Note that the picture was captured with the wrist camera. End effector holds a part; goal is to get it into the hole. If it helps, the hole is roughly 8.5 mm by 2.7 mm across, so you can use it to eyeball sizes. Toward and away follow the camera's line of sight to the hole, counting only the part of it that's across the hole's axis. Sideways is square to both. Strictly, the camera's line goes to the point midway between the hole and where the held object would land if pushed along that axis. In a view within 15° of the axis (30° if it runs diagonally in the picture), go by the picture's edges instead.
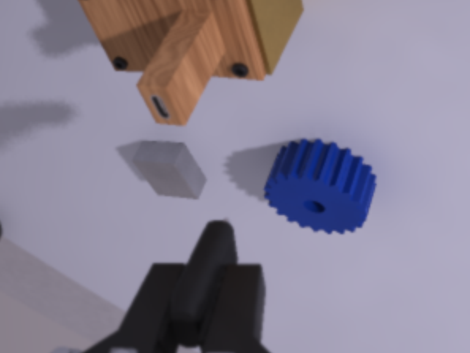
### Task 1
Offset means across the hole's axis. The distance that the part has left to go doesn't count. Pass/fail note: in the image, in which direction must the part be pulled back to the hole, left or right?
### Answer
Left

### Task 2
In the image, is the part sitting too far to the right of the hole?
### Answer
Yes

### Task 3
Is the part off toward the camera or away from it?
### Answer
away

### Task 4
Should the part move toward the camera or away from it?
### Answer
toward

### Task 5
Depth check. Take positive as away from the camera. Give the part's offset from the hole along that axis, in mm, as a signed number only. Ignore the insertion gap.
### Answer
+22.9

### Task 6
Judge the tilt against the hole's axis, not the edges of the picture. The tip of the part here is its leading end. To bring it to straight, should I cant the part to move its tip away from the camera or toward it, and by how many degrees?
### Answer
Tip toward the camera, 32°

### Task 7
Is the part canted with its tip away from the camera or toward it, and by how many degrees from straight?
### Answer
Tip away from the camera, 32°
